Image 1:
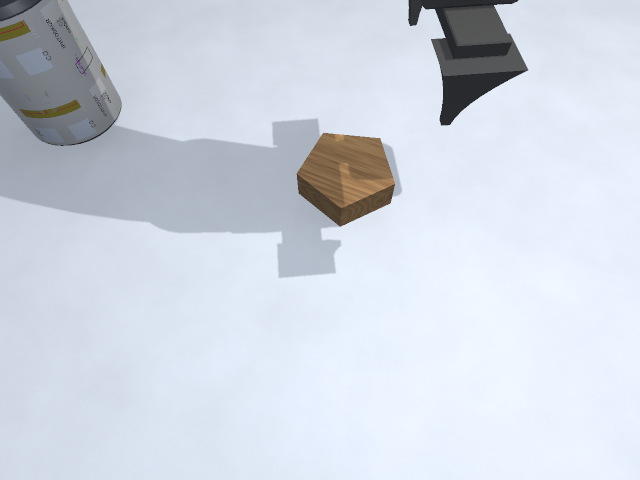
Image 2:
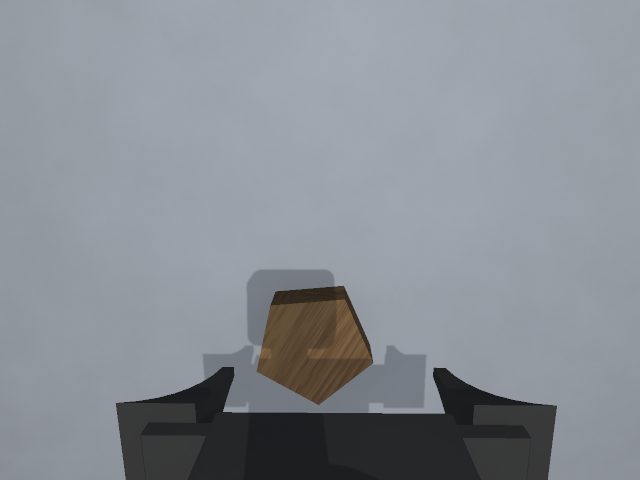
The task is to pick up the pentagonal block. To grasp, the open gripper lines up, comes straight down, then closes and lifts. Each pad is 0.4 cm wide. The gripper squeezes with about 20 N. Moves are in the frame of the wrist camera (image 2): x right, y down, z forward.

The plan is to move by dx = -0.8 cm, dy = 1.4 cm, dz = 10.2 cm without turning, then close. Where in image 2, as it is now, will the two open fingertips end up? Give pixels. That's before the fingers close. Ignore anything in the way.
(254, 342) and (374, 342)

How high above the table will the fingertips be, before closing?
1.4 cm

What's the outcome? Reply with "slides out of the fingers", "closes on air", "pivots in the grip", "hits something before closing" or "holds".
holds
